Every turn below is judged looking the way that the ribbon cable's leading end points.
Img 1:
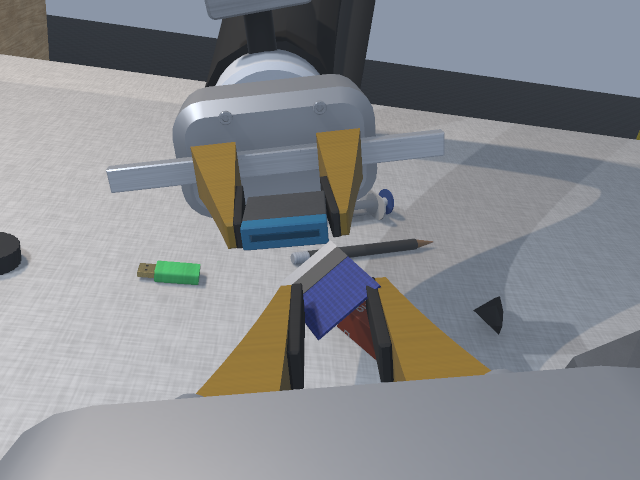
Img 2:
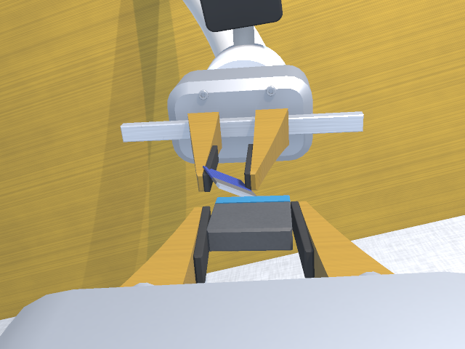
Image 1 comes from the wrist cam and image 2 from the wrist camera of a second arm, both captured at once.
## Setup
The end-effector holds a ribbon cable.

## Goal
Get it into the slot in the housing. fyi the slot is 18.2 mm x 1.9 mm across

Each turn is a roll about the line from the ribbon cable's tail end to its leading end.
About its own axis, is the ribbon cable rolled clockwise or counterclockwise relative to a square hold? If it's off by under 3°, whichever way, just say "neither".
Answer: counterclockwise
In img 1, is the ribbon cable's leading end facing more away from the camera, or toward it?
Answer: away
